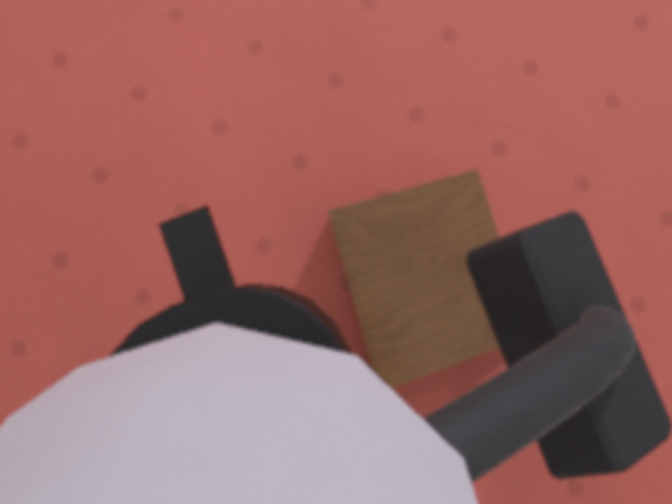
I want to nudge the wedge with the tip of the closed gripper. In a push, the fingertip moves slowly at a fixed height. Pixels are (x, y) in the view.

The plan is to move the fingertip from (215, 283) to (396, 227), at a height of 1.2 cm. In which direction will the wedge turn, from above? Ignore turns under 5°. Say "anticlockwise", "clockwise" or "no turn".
clockwise
